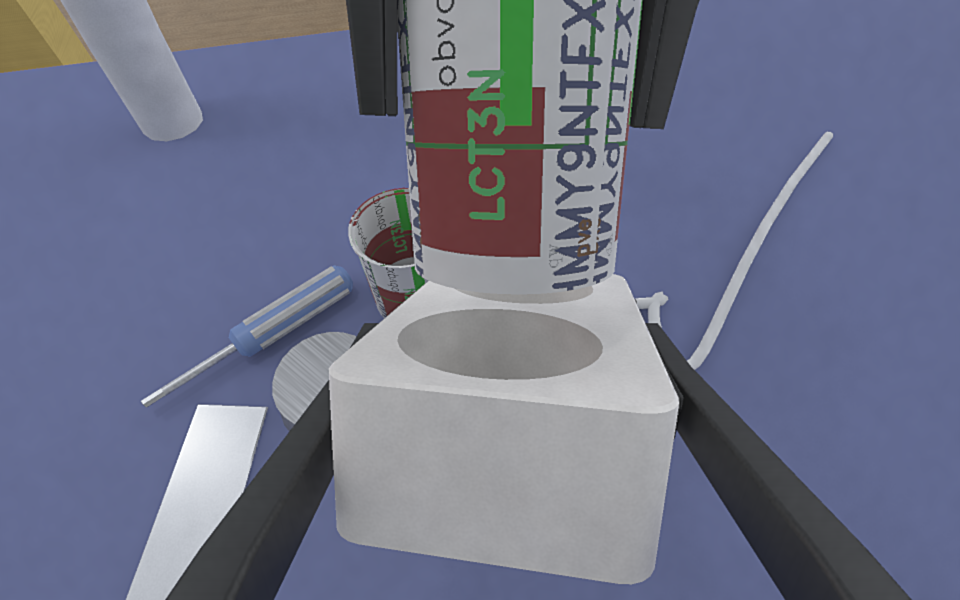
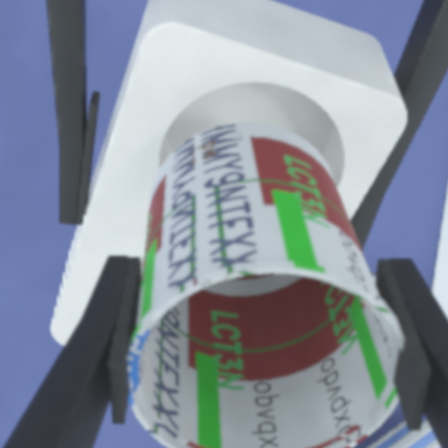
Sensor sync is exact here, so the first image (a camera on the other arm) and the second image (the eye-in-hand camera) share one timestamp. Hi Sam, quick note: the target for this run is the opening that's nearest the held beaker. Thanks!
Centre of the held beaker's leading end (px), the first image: [513, 263]
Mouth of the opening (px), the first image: [499, 337]
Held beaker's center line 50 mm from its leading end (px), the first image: [517, 22]
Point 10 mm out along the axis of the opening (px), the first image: [501, 297]
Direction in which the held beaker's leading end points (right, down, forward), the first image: [0.01, 0.95, 0.32]
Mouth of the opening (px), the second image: [250, 166]
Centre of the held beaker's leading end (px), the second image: [242, 207]
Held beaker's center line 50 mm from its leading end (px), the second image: [261, 347]
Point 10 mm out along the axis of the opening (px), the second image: [252, 187]
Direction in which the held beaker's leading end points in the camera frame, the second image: [0.00, -0.57, 0.82]
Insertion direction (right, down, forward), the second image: [0.05, -0.61, 0.79]
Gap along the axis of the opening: 0.018 m
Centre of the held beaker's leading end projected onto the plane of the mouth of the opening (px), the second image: [240, 167]
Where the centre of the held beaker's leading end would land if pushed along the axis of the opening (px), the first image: [510, 337]

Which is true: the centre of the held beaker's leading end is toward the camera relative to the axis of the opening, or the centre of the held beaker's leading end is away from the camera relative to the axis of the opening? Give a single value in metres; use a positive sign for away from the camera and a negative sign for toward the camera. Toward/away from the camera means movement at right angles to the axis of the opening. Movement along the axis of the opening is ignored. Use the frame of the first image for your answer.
0.001

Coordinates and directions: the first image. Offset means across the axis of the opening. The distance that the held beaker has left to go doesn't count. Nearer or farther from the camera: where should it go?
nearer

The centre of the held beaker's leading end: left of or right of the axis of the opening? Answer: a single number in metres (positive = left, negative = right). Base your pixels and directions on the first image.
-0.002

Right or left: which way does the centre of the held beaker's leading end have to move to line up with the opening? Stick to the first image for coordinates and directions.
Left

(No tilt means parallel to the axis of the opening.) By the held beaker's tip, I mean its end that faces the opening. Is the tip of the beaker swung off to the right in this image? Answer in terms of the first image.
Yes.

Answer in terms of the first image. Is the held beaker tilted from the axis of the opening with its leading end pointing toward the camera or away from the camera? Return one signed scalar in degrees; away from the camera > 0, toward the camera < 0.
3

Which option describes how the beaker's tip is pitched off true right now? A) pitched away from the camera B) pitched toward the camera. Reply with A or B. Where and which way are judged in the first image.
A
